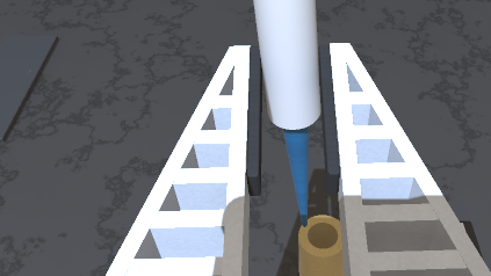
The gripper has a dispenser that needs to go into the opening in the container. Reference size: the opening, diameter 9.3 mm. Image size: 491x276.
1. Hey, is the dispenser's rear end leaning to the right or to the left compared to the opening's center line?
Left
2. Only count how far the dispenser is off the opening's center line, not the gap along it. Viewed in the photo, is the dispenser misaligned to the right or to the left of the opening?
Left
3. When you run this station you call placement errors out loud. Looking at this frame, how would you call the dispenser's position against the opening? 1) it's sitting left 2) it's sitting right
1
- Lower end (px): (304, 224)
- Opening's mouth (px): (322, 235)
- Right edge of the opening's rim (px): (338, 235)
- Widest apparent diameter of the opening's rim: 31 px
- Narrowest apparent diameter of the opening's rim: 26 px
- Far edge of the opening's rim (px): (322, 222)
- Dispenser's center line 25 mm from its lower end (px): (299, 171)
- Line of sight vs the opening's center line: 34 degrees
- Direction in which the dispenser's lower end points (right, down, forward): [0.06, 0.76, 0.64]
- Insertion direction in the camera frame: [0.02, 0.77, 0.64]
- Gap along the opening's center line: 6.4 mm
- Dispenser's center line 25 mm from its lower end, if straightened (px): (304, 170)
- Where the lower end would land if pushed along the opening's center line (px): (304, 237)
